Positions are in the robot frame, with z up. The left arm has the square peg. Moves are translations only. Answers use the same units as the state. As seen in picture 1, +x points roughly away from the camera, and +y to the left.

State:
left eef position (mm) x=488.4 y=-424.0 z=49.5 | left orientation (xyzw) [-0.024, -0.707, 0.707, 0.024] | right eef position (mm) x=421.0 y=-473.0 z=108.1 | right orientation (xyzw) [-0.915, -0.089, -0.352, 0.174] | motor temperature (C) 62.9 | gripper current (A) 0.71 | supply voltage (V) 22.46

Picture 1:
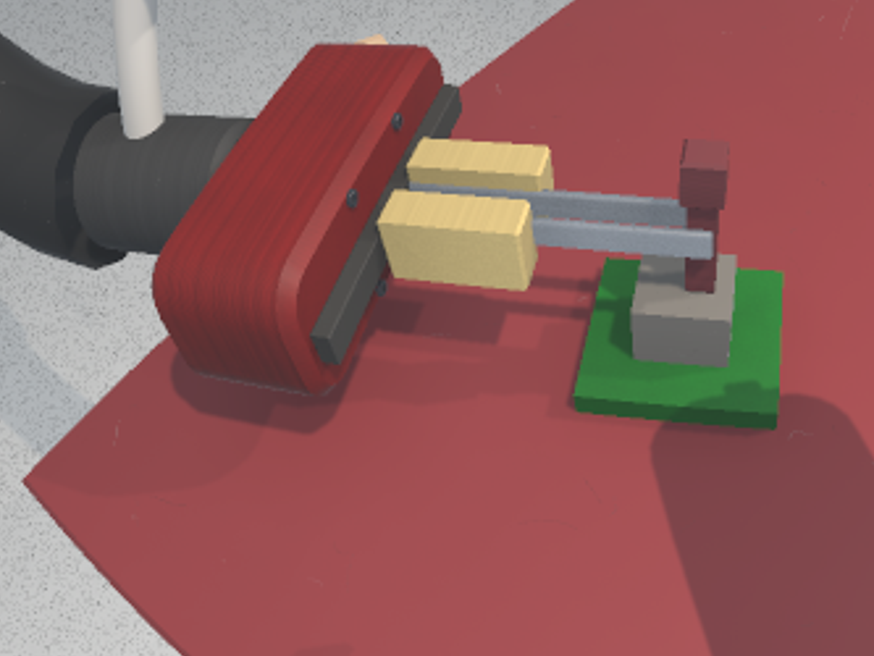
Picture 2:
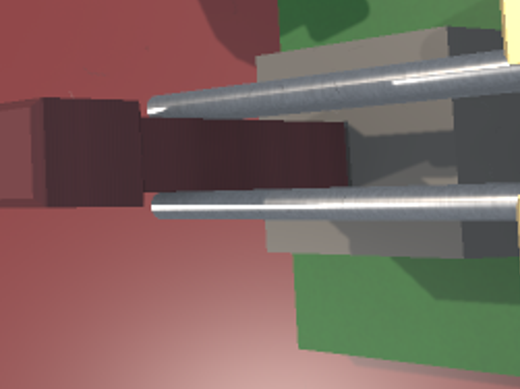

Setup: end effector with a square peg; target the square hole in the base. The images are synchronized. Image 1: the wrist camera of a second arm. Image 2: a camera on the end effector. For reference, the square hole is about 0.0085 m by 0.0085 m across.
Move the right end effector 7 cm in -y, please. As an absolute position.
x=421.0 y=-543.0 z=108.1
